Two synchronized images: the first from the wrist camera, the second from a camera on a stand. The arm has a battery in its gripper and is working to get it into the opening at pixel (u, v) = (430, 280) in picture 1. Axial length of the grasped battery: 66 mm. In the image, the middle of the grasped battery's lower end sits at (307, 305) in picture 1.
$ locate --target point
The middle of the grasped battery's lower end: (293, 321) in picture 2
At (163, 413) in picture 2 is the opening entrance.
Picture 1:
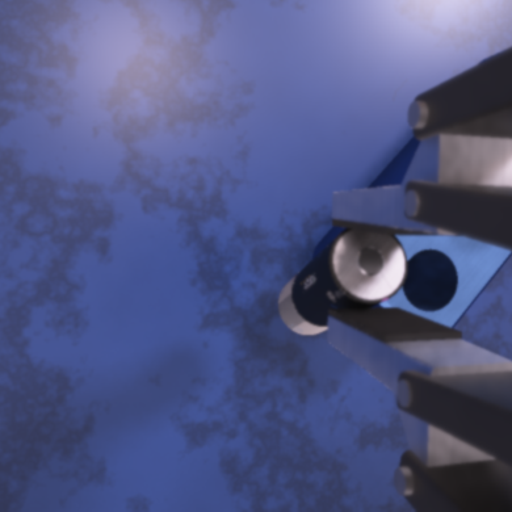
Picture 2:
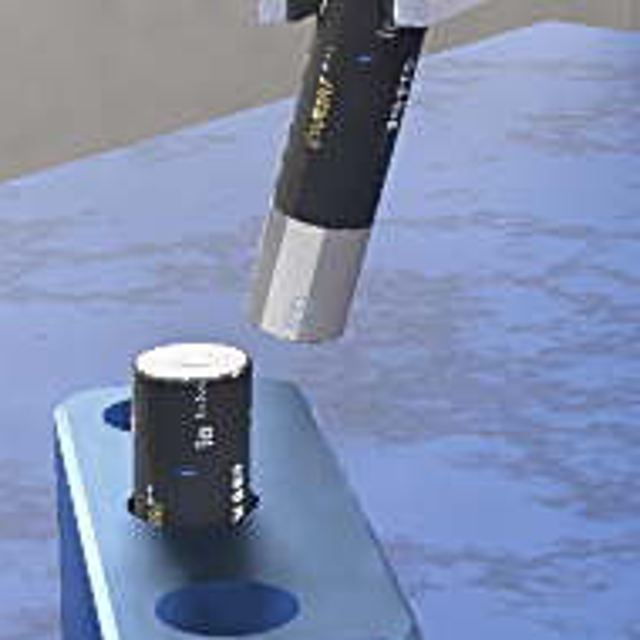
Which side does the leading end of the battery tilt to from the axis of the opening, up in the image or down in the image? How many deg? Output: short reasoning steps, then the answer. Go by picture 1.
Leading end at (307, 305)
50 mm back along its center line: (351, 274)
If it were straight, that would be at (367, 324)
The difference has a component of 45.5 px up in the image
At about 4.19 px/mm, that's 45.5 / 4.19 = 10.9 mm
Its tail end leans asin(10.9 / 50) = 13° that way, so its leading end points down in the image
Answer: 13° down
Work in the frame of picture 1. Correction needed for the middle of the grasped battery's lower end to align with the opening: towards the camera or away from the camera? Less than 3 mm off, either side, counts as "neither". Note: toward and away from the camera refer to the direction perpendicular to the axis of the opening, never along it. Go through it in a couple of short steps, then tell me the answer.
Picture 1: leading end at (307, 305), opening at (430, 280)
Picture 2: leading end at (293, 321), opening at (163, 413)
Let g be the gap along the axis, d the offset away from picture 1's camera, and s the offset downward in picture 1
s ≈ 15.4 mm
In picture 1 it looks -36.0 mm out along the axis: 0.45 g + 0.89 d - 0.06 s = -36.0
In picture 2 it looks 15.2 mm out along the axis: 0.95 g - 0.2 d + 0.26 s = 15.2
Solving: g = 3.2 mm, d = -41.0 mm
Answer: Away
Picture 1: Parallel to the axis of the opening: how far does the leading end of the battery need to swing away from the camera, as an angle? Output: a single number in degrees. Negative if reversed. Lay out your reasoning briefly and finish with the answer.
Leading end at (307, 305)
50 mm back along its center line: (351, 274)
If it were straight, that would be at (367, 324)
The difference has a component of 22.8 px towards the camera
At about 3.88 px/mm, that's 22.8 / 3.88 = 5.9 mm
Its tail end leans asin(5.9 / 50) = 7° that way, so its leading end points away from the camera
Answer: -7
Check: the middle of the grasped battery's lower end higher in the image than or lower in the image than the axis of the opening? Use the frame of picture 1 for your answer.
Lower
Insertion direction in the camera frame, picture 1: [-0.31, 0.05, 0.95]
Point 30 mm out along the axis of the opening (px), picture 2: (160, 236)
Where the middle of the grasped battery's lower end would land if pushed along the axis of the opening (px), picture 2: (293, 340)
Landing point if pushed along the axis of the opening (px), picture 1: (304, 304)
